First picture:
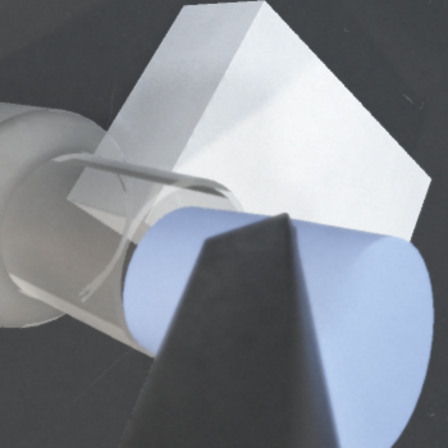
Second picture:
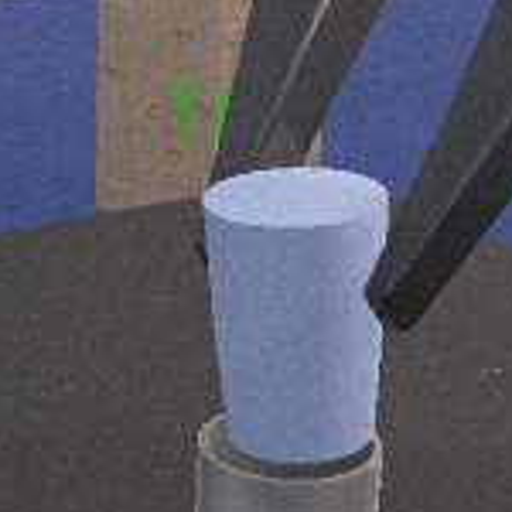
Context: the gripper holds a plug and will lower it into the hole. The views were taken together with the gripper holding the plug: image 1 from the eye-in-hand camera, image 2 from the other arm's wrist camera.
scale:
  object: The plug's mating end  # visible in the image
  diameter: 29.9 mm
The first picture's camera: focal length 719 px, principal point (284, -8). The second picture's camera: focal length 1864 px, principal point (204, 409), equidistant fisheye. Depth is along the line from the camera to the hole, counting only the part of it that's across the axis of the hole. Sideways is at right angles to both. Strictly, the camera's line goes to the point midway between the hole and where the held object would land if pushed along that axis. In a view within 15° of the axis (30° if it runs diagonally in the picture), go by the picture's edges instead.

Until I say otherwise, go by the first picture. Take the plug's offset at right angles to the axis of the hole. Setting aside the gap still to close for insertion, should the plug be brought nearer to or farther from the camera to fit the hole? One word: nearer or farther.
farther

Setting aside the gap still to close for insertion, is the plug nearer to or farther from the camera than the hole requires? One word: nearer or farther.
nearer

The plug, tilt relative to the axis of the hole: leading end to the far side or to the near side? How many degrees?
Near side, 4.4°

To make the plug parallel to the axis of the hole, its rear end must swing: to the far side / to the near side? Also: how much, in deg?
Near side, 4.4°
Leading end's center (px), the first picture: (180, 277)
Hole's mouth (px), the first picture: (188, 266)
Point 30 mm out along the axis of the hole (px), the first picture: (302, 305)
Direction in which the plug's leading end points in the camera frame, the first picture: [-0.76, 0.03, 0.64]
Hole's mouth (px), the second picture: (290, 442)
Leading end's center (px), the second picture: (301, 430)
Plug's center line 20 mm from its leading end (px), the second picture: (298, 328)
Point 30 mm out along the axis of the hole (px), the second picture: (299, 285)
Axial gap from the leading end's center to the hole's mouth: 1 mm
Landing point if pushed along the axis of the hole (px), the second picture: (300, 436)
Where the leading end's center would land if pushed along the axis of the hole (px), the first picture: (176, 276)

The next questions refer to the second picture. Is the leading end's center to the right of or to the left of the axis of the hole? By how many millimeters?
Right, 2 mm
